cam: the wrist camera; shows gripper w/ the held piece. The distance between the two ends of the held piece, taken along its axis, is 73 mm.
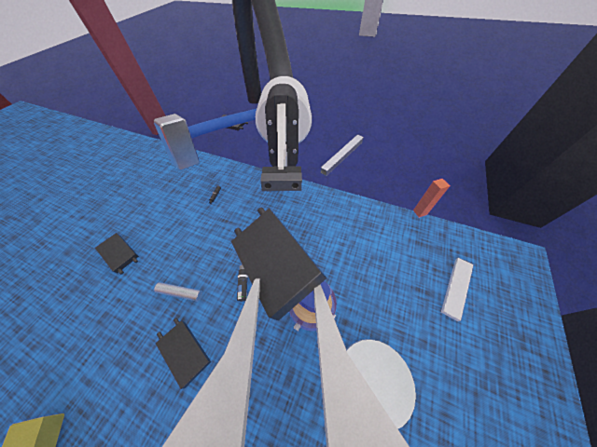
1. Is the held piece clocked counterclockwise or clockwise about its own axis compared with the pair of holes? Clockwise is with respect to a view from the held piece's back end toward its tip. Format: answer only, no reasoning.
Counterclockwise
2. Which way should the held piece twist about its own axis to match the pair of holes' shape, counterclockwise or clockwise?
Clockwise
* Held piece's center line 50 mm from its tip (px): (279, 266)
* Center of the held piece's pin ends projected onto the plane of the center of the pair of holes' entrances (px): (253, 192)
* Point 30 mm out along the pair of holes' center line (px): (280, 209)
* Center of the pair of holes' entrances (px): (281, 185)
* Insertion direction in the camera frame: [-0.01, -0.69, 0.72]
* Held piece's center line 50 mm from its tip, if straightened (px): (237, 279)
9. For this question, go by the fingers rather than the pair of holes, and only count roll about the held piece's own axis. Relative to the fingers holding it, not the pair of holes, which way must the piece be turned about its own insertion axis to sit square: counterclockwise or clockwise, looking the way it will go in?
Clockwise
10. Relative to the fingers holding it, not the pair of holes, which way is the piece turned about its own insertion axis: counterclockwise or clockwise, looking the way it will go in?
Counterclockwise
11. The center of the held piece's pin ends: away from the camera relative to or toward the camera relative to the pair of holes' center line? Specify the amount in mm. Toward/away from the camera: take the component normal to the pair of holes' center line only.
Away, 10.6 mm
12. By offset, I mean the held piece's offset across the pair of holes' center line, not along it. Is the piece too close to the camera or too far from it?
Too far
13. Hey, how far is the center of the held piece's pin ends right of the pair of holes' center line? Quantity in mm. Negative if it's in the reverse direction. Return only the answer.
-22.6
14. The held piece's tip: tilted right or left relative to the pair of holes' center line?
Left
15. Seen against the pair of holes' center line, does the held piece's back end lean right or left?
Right
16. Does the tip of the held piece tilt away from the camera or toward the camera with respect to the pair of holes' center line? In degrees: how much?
Away, 9 degrees
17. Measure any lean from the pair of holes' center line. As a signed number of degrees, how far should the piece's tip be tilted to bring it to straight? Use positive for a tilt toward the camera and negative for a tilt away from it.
+9°
